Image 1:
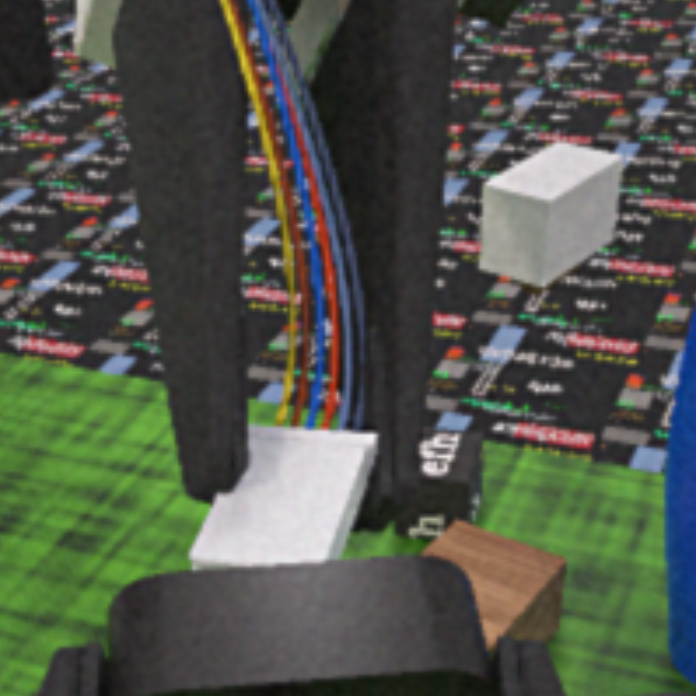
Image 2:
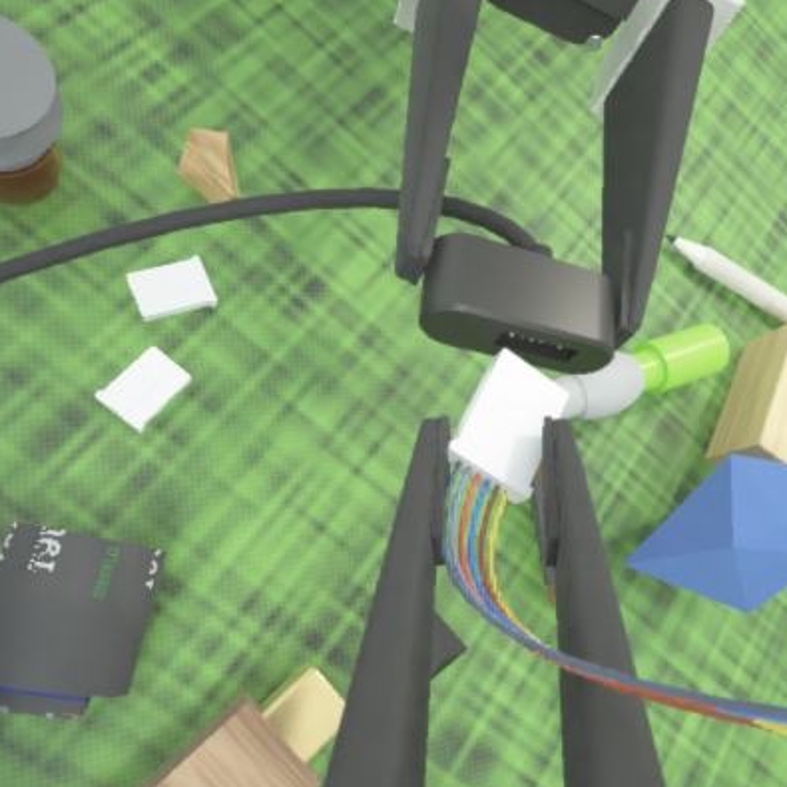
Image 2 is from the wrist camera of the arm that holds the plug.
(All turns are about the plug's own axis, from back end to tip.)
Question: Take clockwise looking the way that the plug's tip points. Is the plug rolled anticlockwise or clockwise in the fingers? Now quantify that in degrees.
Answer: 29.3° clockwise
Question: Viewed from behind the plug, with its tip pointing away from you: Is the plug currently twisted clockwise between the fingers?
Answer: Yes
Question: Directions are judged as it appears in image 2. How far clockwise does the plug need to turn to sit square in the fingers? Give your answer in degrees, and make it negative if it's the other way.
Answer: -29.3
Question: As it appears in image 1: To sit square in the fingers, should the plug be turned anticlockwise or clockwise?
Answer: Clockwise
